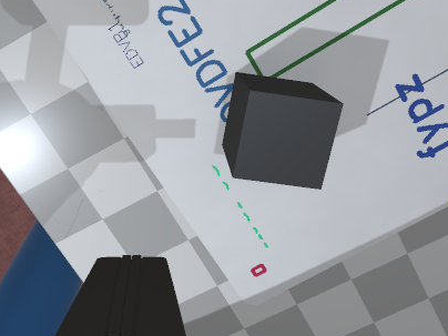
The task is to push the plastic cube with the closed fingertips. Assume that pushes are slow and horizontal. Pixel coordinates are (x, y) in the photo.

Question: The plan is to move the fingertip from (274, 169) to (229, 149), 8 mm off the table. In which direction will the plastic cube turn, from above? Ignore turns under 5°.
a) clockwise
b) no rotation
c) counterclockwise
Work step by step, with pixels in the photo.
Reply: In the photo, it goes mostly left.
The center of mass is at (275, 126). Projected to the push's height, it's at (268, 118).
The push's line passes below the center of mass.
Pushing left, below the center of mass, turns it clockwise.
Answer: a
